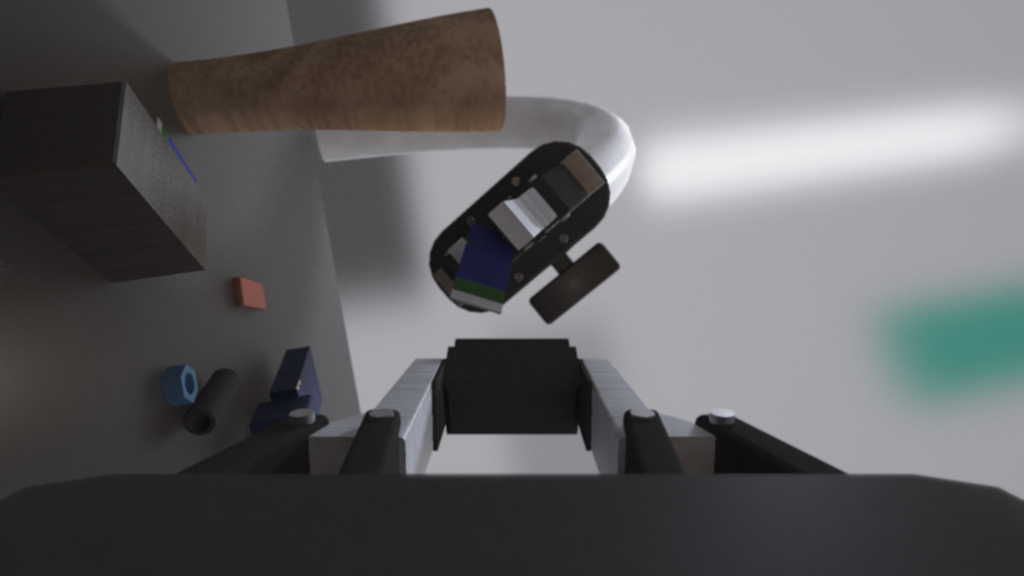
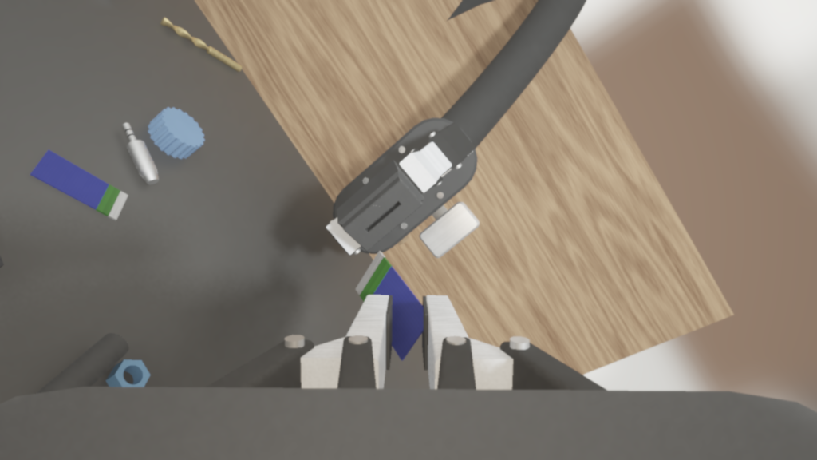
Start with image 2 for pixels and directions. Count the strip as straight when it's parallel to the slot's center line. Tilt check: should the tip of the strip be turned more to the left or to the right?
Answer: right
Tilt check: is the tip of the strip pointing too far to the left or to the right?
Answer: left
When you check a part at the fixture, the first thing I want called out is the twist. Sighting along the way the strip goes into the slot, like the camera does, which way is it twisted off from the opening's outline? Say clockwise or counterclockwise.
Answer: counterclockwise
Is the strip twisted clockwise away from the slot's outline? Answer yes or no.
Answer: No
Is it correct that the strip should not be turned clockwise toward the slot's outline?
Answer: No
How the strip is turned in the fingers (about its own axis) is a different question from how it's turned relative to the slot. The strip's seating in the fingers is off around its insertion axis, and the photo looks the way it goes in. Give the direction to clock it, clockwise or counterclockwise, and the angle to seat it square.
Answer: counterclockwise, 36°
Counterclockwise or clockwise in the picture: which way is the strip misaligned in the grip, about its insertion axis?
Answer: clockwise
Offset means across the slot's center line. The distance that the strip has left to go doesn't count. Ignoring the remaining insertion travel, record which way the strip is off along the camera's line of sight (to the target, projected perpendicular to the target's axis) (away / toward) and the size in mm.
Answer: Away, 7.2 mm
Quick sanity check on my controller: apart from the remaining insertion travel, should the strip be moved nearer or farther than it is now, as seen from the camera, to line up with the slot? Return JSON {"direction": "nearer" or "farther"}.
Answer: {"direction": "nearer"}
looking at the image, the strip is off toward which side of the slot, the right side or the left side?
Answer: the left side
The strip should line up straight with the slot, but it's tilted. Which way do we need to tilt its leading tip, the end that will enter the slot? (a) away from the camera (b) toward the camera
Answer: a
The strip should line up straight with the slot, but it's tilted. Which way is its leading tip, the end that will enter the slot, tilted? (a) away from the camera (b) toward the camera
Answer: b
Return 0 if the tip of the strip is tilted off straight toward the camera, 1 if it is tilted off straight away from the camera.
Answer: 0
